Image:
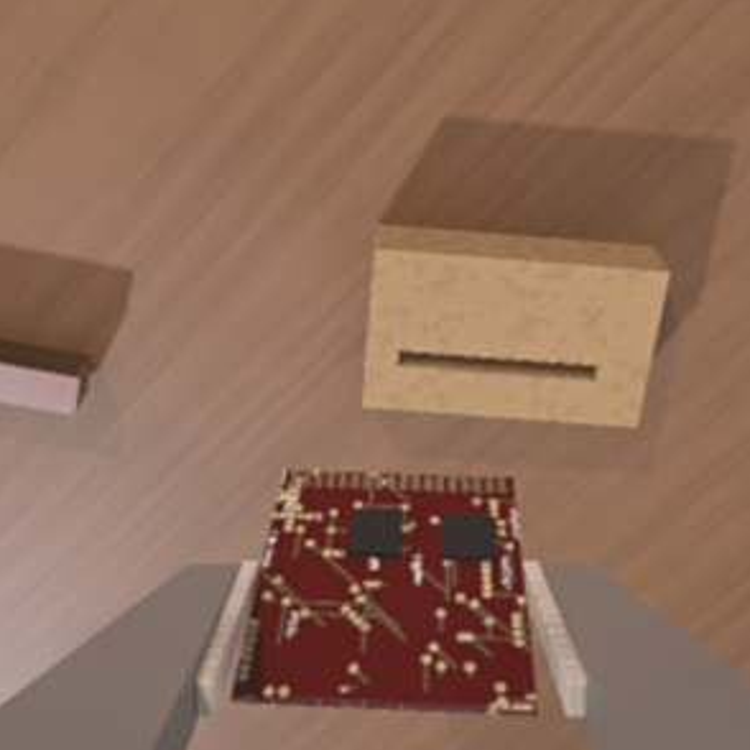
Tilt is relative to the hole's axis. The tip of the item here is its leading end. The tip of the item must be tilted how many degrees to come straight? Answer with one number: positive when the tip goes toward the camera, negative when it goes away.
-2°
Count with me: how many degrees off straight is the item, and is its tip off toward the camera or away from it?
2 degrees, toward the camera.
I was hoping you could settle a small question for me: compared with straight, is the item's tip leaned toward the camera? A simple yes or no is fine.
Yes
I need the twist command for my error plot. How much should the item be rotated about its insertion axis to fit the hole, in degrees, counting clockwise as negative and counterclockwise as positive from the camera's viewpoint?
-5°
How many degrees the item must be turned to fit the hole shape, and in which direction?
5° clockwise
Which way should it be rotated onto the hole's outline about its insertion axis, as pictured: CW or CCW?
CW
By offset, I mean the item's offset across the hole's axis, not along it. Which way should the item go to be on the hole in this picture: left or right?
right
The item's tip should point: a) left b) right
a
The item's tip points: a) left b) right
b
